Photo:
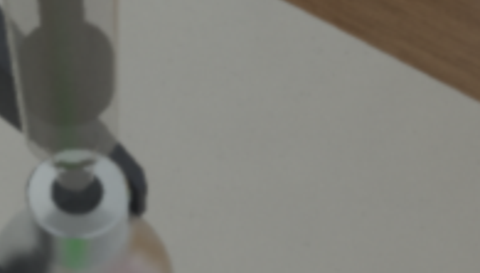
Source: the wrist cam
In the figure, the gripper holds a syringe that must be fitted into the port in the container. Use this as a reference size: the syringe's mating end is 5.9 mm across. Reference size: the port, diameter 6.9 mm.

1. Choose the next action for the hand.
Shift the syringe 0.8 mm closer to the camera. Then guide it straight in.
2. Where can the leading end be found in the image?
[75, 173]
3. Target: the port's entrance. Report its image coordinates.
[76, 191]
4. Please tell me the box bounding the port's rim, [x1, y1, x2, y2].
[50, 168, 103, 215]
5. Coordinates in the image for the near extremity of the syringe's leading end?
[75, 190]
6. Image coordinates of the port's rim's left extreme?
[49, 191]
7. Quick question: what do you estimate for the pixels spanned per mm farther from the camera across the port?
6.8
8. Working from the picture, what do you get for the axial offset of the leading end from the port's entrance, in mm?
3.2 mm
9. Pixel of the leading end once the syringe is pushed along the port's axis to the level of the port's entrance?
[75, 186]
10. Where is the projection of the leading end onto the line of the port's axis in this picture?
[76, 179]
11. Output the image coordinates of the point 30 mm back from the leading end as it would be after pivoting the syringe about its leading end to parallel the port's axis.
[72, 25]
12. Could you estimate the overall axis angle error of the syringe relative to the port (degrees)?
2°
